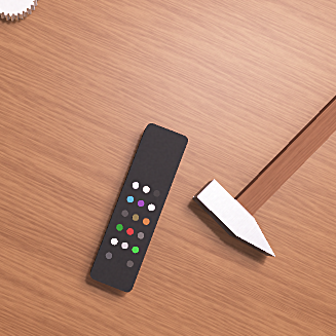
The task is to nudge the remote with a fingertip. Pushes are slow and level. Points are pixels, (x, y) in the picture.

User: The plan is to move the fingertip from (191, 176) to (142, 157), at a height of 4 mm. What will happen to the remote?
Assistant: It slides, and turns counterclockwise by about 25° (seen from above).
